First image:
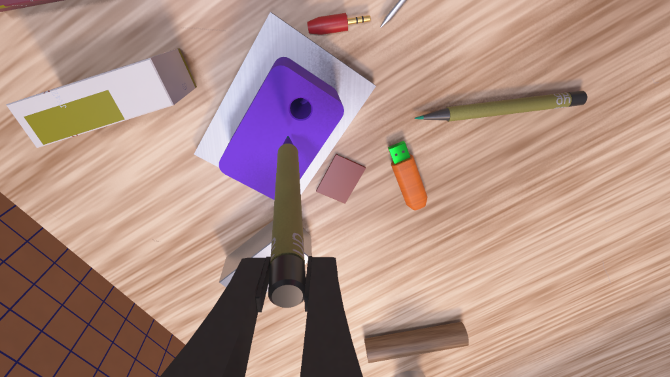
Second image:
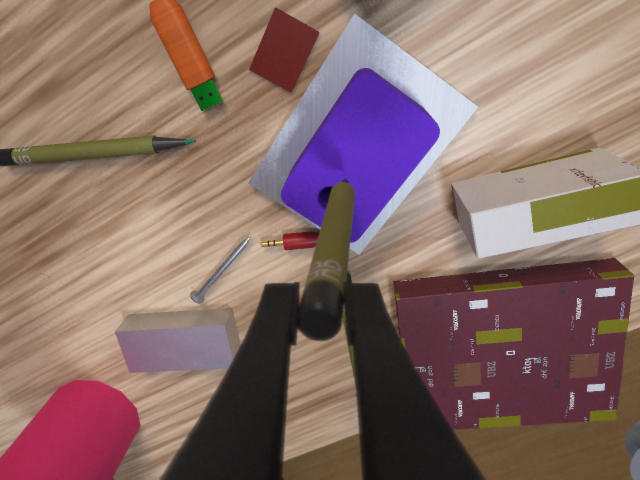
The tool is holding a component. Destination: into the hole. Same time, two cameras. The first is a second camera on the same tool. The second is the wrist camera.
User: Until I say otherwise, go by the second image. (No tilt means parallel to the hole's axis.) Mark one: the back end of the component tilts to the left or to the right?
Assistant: left
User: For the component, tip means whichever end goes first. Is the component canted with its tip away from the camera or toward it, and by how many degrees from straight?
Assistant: Tip away from the camera, 2°
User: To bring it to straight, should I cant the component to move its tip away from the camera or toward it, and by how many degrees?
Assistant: Tip toward the camera, 2°
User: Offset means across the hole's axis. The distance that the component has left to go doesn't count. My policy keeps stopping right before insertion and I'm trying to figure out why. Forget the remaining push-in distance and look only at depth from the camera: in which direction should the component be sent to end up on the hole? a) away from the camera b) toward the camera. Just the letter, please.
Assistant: a
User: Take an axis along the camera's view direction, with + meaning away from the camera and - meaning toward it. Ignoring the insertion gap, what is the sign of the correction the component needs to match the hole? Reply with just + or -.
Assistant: +
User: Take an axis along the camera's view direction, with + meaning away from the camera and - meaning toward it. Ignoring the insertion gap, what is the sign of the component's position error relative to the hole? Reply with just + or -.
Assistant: -
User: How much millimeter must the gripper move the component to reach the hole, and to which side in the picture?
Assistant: 5.8 mm to the left
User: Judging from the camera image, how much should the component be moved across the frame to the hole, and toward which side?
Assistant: 5.8 mm toward the left
